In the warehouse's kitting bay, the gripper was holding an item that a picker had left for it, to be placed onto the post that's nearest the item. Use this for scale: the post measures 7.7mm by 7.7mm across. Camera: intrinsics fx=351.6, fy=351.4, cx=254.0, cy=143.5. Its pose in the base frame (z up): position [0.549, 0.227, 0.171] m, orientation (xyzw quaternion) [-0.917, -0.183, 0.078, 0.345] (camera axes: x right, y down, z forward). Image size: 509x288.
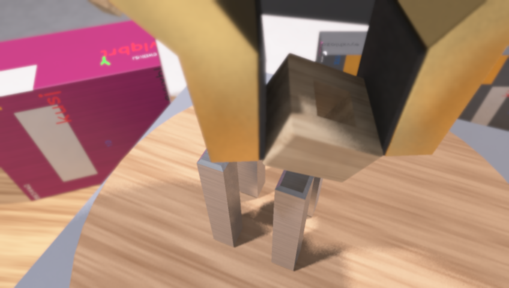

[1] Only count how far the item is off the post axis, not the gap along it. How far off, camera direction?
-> 1.0 mm too far from the camera.

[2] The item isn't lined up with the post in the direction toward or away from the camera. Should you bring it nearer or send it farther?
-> Nearer

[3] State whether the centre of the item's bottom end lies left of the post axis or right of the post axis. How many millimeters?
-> Right, 0.2 mm

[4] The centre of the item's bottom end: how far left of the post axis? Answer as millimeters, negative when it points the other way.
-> -0.2

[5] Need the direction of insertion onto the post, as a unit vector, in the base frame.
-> [0.00, 0.00, -1.00]

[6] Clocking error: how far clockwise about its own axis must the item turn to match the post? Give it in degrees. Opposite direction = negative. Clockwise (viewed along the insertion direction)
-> 25

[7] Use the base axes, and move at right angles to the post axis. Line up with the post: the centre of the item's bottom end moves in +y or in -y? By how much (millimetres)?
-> -y, 1.1 mm

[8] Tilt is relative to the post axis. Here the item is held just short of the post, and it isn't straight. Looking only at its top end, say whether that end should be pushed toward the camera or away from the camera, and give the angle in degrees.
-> Away from the camera, 5°

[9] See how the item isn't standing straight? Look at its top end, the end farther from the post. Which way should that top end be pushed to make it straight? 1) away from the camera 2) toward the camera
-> 1

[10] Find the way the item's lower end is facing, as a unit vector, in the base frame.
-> [-0.45, -0.03, -0.89]

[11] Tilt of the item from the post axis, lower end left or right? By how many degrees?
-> Left, 26°

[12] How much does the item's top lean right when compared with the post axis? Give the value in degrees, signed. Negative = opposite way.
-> 26

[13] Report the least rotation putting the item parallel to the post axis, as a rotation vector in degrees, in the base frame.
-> [2, -27, 0]

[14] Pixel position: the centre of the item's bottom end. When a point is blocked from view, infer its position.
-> (301, 135)

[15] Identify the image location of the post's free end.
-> (295, 180)

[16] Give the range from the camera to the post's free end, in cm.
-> 8.6 cm

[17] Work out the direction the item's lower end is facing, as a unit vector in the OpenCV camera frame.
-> [-0.41, 0.48, 0.77]

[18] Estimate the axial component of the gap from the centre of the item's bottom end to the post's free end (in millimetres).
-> 14.9 mm

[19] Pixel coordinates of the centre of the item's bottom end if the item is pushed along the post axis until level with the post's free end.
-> (296, 176)
